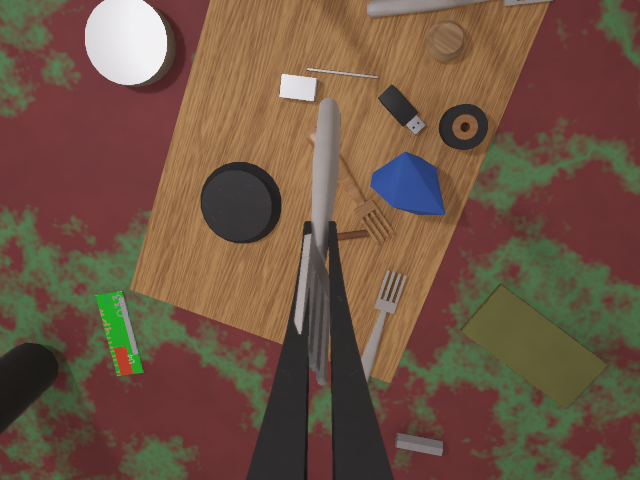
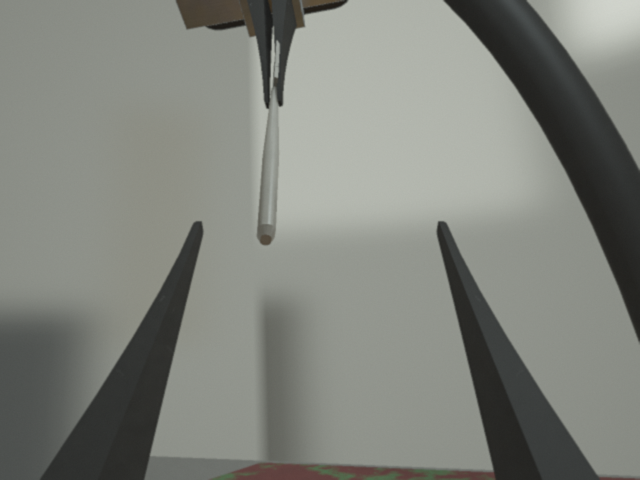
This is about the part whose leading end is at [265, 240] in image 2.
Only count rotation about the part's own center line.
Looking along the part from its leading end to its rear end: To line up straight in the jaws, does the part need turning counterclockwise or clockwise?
Counterclockwise
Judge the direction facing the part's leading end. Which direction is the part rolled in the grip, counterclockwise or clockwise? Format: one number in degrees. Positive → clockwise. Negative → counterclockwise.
19
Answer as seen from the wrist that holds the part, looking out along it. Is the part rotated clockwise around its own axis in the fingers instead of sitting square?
No
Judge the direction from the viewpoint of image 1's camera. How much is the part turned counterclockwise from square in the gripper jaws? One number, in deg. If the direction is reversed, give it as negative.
19
